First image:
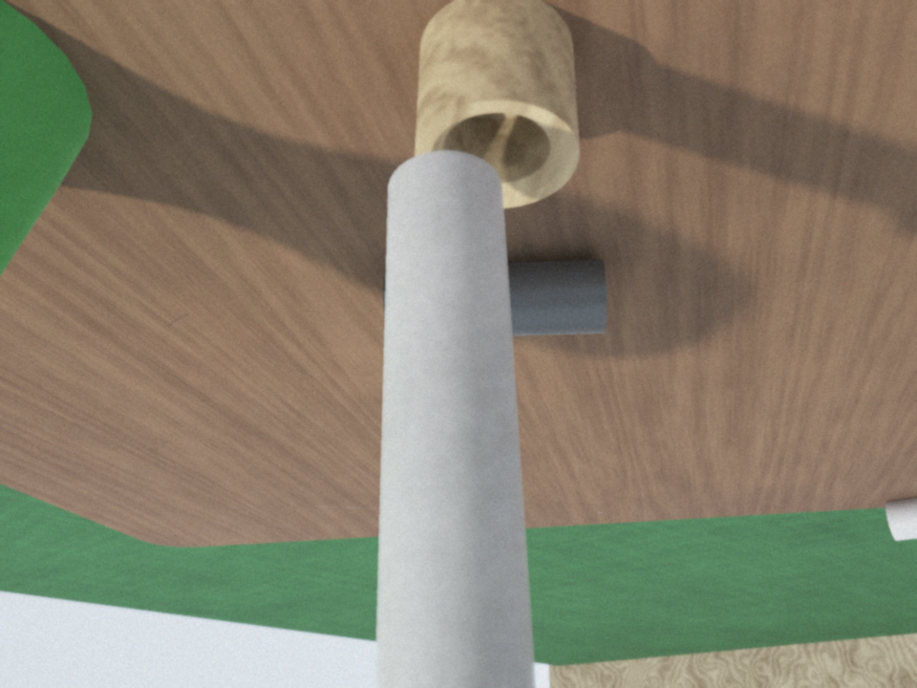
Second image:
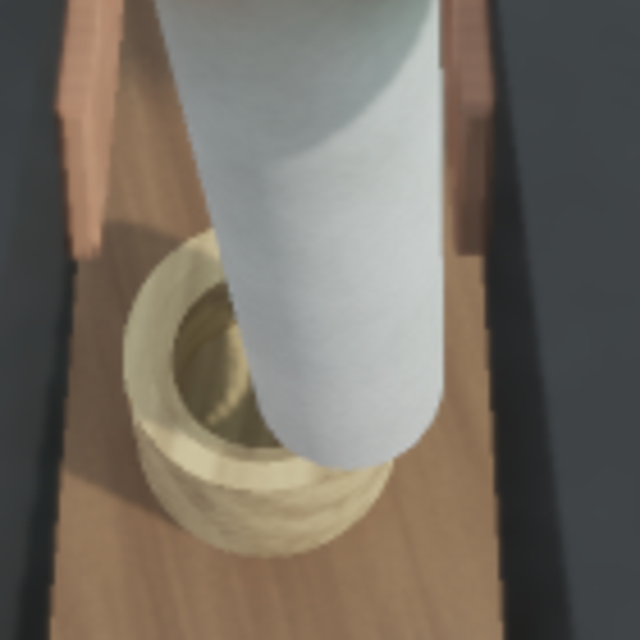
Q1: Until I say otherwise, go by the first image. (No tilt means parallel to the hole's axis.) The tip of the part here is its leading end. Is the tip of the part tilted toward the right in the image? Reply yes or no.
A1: no

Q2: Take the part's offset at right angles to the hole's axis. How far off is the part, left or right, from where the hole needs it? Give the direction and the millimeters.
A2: 6.1 mm left

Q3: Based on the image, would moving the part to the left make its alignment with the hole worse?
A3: Yes

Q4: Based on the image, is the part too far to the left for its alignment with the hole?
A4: Yes

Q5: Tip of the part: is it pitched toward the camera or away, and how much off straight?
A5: Away, 4°

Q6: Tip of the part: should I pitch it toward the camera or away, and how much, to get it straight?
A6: Toward, 4°

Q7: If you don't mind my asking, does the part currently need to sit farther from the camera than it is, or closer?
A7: farther
